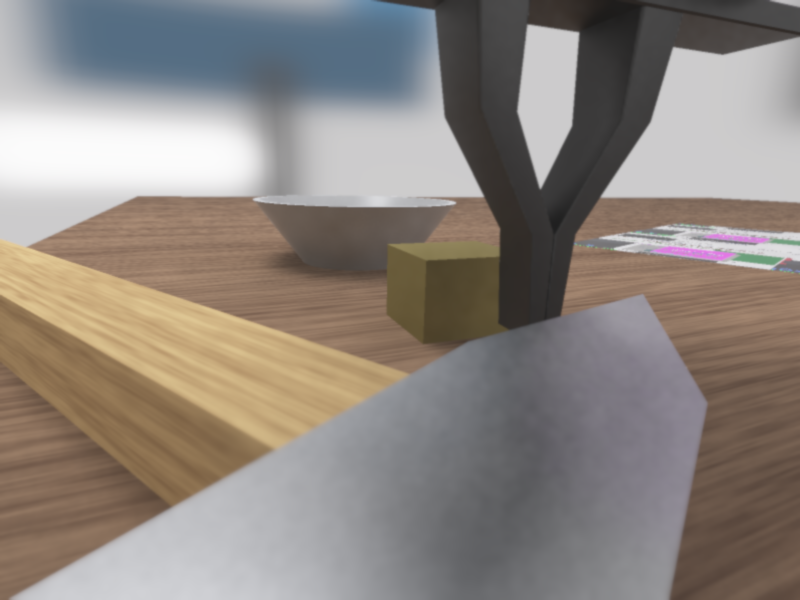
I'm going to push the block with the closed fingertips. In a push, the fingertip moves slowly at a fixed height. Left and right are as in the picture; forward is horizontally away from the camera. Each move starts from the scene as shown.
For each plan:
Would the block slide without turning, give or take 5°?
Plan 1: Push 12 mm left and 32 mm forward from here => Yes
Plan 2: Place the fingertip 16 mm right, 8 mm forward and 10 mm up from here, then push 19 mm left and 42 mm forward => No
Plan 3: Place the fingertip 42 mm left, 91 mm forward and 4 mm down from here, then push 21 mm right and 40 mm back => Yes
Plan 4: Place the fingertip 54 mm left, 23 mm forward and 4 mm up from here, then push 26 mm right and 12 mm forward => Yes
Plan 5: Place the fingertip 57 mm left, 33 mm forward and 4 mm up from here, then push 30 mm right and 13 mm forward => No
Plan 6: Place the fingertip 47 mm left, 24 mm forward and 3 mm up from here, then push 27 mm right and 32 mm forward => No
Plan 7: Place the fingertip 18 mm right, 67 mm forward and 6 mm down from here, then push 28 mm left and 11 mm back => No
